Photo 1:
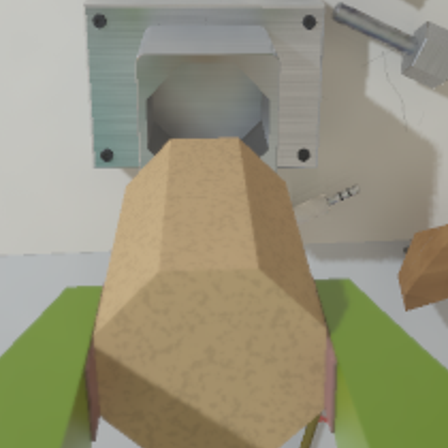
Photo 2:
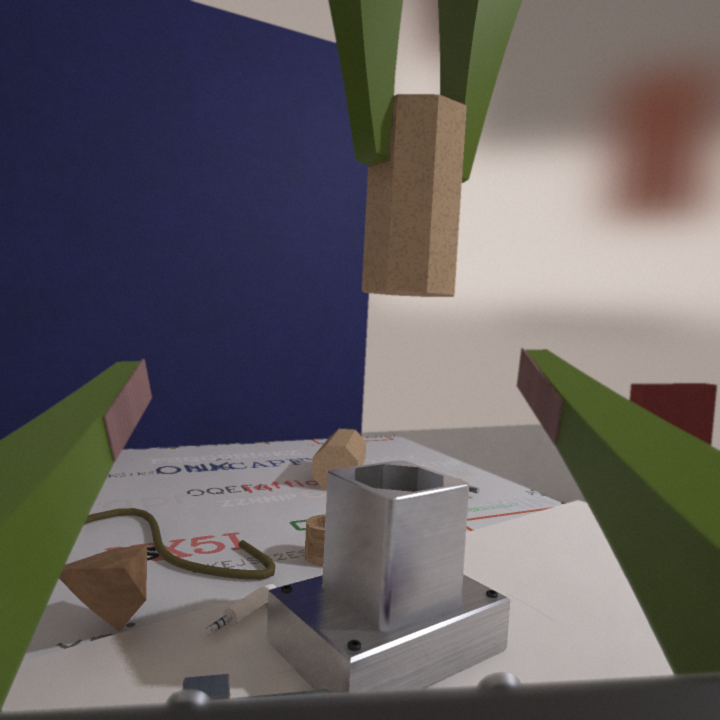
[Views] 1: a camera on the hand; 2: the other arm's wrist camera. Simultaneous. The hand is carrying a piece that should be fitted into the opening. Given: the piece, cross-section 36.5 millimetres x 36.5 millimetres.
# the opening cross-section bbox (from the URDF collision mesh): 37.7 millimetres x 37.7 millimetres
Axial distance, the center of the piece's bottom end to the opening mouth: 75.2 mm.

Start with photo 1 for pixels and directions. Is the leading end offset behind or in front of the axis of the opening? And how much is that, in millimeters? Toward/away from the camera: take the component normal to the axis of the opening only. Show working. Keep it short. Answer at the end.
Photo 1: leading end at (207, 215), opening at (208, 124)
Photo 2: leading end at (408, 294), opening at (397, 476)
Let g be the gap along the axis, d the offset away from photo 1's camera, and s the offset to the right in photo 1
s ≈ -1.3 mm
In photo 1 it looks 20.5 mm out along the axis: 0.26 g + 0.97 d + 0.01 s = 20.5
In photo 2 it looks 72.9 mm out along the axis: 0.96 g + 0.19 d - 0.18 s = 72.9
Solving: g = 75.5 mm, d = 0.9 mm
Answer: Behind, 0.9 mm
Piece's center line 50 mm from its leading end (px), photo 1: (209, 312)
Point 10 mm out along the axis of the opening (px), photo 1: (208, 133)
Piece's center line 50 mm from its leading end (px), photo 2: (415, 168)
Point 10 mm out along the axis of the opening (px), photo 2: (398, 453)
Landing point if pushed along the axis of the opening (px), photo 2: (397, 475)
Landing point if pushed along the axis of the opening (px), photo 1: (204, 128)
